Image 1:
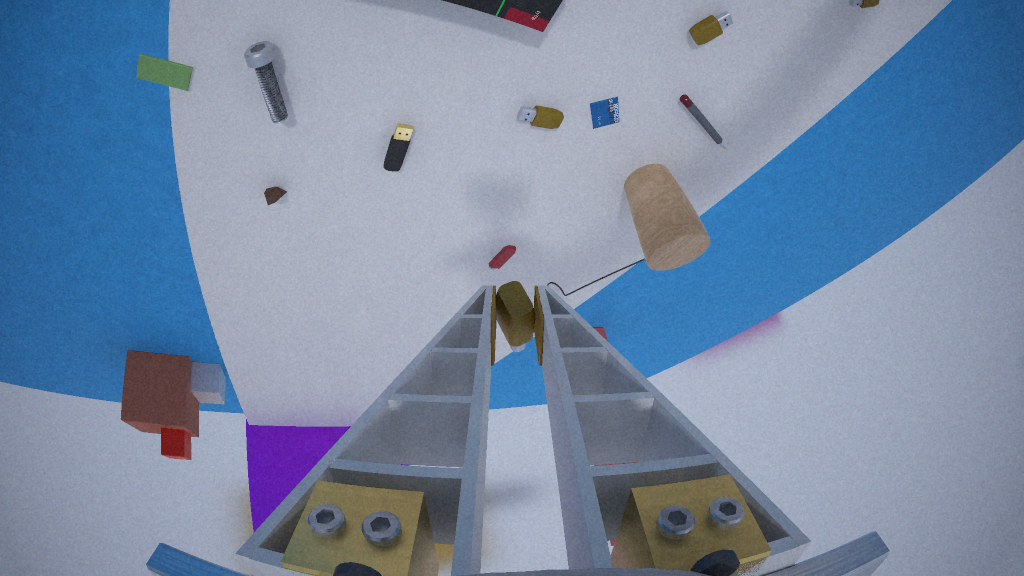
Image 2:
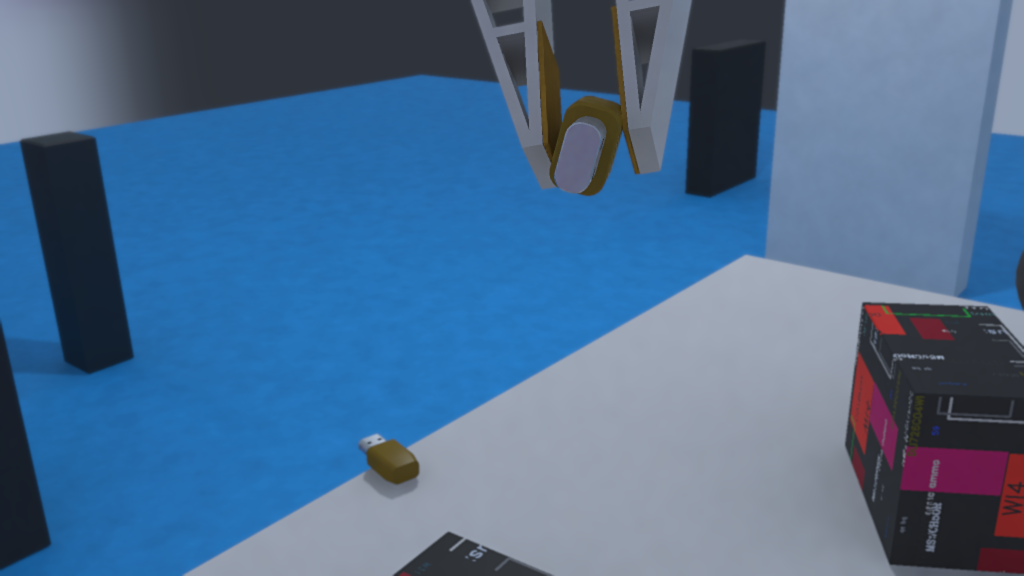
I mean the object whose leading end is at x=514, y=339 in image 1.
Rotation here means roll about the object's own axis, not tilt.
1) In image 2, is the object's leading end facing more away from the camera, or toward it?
toward

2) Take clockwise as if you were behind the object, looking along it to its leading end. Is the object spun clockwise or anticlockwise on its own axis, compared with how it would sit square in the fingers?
anticlockwise

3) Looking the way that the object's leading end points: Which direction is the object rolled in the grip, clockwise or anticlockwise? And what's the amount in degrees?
anticlockwise, 25°

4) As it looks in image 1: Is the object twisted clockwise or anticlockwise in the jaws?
anticlockwise

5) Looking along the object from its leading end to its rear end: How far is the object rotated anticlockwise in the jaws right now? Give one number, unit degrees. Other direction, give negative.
-25
